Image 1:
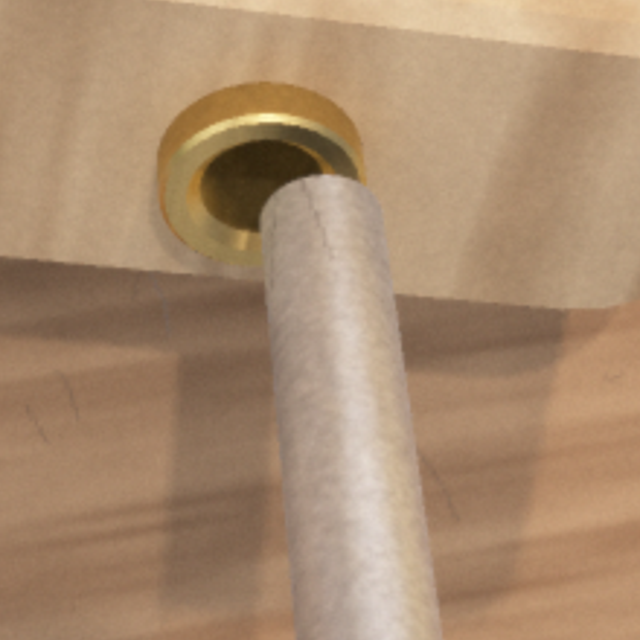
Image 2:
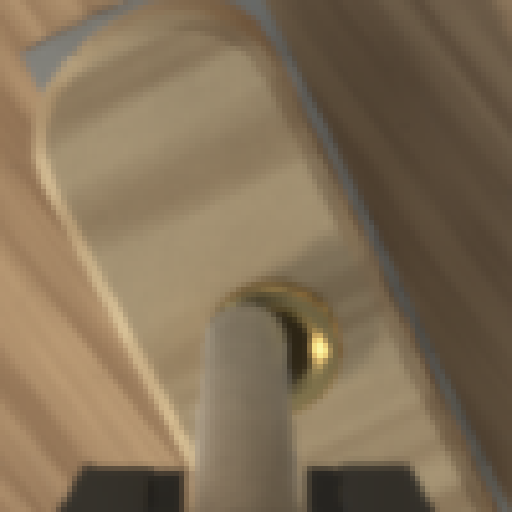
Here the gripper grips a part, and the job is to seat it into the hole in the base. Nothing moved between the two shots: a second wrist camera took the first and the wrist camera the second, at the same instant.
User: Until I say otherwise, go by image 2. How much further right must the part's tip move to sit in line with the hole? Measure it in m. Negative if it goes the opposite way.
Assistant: 0.003

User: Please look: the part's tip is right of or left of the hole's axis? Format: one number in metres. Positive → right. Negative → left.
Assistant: -0.003

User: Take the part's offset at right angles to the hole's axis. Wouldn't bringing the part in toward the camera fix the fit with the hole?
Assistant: No

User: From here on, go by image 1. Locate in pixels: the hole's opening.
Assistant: [263, 196]

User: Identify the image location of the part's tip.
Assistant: [321, 220]

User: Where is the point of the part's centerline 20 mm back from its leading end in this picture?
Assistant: [346, 443]

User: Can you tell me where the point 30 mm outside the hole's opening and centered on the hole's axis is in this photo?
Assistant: [293, 537]

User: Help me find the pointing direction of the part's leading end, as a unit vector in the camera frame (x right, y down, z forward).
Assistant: [-0.10, -0.67, 0.74]

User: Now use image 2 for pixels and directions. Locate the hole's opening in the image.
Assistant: [274, 353]

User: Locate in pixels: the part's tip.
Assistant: [244, 343]

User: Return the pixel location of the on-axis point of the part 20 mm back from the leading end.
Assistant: [244, 406]

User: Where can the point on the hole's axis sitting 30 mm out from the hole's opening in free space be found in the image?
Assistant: [281, 454]

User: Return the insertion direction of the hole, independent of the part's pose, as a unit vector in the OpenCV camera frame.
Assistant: [-0.01, -0.14, 0.99]

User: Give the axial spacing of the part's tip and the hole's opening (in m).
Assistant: 0.004

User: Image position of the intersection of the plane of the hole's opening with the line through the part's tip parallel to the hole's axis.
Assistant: [244, 332]

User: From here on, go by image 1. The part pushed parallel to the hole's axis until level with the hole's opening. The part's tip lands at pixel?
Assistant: [317, 182]
